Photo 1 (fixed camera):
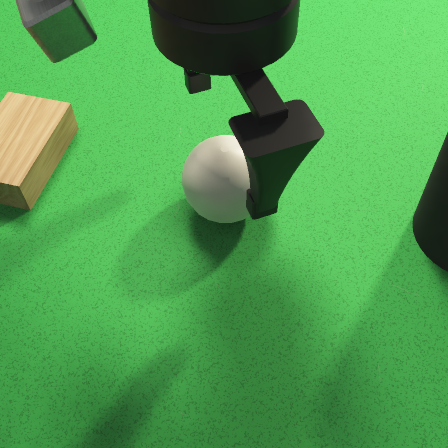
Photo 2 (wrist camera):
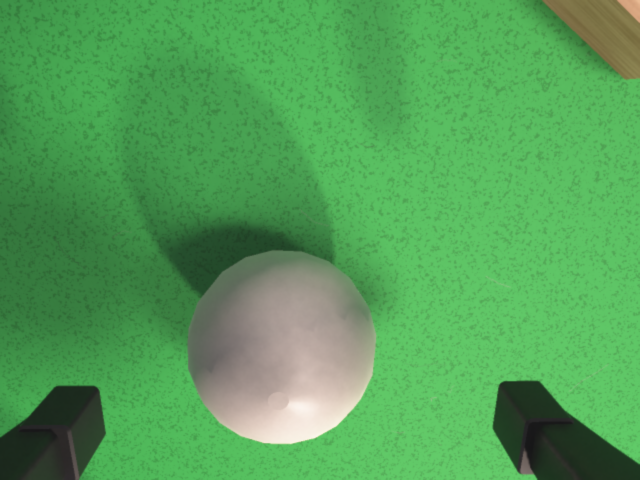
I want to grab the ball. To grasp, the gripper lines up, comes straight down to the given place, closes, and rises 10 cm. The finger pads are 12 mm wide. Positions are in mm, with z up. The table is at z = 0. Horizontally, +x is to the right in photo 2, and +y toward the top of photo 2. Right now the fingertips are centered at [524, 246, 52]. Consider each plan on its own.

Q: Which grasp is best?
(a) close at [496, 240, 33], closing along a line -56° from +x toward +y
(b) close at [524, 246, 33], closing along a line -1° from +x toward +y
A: (b)

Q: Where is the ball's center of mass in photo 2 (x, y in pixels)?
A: [283, 342]

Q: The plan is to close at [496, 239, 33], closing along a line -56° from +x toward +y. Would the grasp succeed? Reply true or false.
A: false

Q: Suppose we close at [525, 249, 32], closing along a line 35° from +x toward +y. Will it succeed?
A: Yes
